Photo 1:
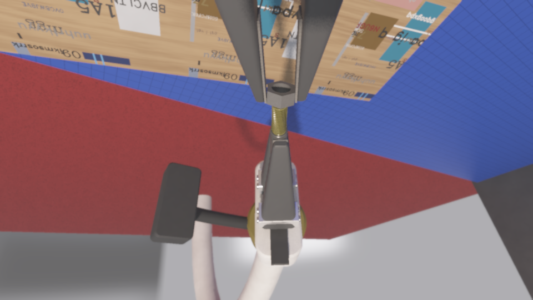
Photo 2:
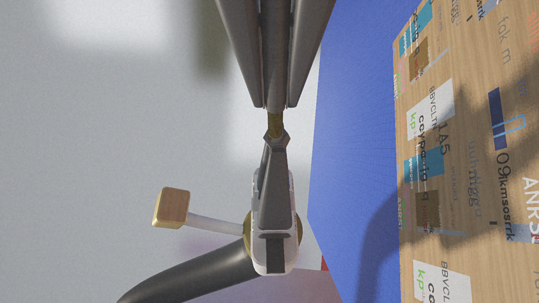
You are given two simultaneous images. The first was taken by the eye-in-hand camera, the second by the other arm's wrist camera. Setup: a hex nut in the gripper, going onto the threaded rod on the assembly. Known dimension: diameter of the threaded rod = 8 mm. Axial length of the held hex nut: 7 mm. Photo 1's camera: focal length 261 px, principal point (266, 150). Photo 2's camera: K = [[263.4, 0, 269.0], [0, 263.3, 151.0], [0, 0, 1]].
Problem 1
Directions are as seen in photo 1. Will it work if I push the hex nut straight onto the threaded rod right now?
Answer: Not yet. Swing the hex nut's tail end 3° to the left and 17° toward the viewer, pivoting on its leading end. Then guide it straight on.
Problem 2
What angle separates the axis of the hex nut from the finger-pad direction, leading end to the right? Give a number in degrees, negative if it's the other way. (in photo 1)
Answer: -6
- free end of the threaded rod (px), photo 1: (279, 103)
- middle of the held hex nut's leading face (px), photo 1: (279, 100)
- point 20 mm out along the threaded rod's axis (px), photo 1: (280, 71)
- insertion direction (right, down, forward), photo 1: [0.02, 0.52, 0.85]
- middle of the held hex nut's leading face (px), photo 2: (275, 135)
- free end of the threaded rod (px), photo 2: (275, 133)
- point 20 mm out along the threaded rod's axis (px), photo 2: (275, 151)
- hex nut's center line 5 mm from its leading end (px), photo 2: (277, 139)
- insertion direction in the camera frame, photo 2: [-0.02, -0.52, -0.86]
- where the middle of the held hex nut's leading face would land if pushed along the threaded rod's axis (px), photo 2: (275, 133)
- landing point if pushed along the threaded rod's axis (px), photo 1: (279, 103)
